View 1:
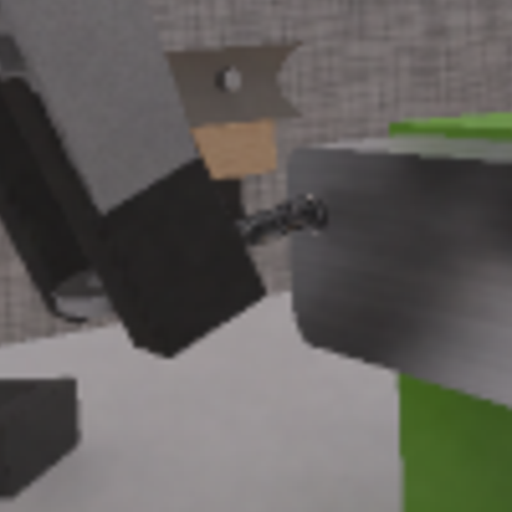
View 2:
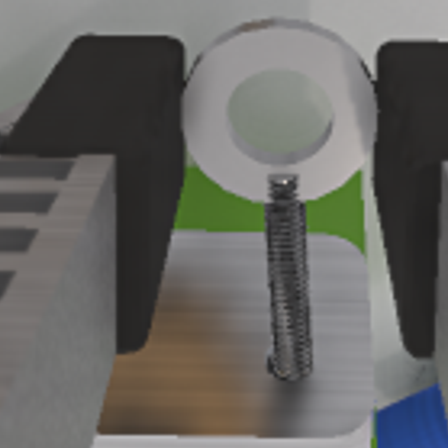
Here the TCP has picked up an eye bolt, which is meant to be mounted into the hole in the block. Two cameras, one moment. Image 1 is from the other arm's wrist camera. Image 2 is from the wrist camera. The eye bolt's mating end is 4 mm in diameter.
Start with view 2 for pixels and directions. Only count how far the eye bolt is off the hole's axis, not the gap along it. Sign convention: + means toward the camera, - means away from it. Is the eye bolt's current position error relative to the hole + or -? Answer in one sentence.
The error is +.

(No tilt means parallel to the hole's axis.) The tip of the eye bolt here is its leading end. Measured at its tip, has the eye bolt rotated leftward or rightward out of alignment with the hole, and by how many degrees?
Rightward, 4°

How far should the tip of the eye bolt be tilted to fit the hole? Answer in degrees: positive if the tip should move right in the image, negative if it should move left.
-4°

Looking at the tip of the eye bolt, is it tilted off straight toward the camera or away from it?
Toward

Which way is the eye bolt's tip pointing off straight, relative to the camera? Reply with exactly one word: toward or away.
toward

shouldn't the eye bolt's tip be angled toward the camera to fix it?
no
